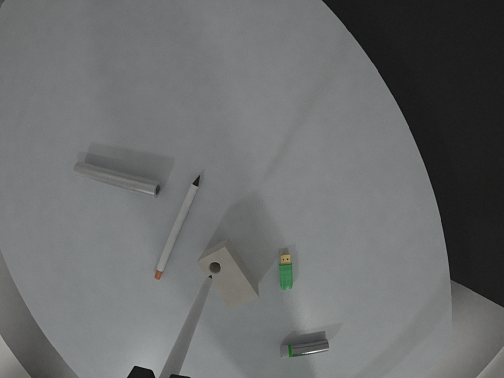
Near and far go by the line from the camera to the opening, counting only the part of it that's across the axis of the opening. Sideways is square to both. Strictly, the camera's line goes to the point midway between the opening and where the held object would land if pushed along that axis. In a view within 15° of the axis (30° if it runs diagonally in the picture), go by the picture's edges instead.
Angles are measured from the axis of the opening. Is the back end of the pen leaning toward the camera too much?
No

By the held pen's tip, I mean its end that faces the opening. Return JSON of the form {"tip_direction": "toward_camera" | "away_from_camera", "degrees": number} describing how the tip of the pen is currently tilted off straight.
{"tip_direction": "toward_camera", "degrees": 3}

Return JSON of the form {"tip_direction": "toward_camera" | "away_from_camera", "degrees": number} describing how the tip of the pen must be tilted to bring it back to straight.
{"tip_direction": "away_from_camera", "degrees": 3}
